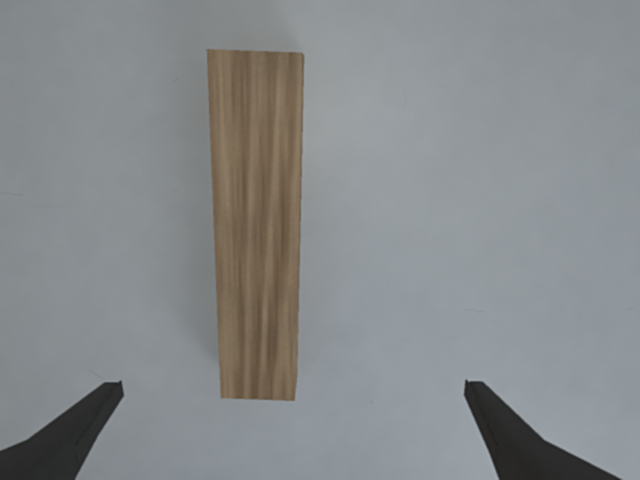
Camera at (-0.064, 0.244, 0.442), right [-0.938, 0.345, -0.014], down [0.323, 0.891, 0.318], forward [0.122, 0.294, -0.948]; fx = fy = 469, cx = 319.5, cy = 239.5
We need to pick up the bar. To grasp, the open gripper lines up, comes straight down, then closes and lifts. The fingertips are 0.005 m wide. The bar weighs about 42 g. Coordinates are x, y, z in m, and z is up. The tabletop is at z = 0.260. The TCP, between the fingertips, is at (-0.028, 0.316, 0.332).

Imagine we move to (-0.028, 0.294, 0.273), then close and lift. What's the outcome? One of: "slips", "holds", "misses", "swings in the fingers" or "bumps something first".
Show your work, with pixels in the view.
Open fingertips: (161, 245) and (408, 243)
Their height above the table: 0.013 m
Way in: clear.
The fingers overlap it by 0.003 m from their tips.
Width at the pads: 0.031 m
Once gripped, the pads press on it head-on.
Weight: about 42 g
Center of mass: (259, 239), 0.000 m horizontally from the middle of where it's gripped
The pads can hold that.
Answer: holds

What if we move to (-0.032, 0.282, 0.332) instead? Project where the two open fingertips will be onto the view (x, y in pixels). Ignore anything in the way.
(77, 275) and (448, 273)

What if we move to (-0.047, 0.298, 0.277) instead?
(206, 241) and (460, 240)
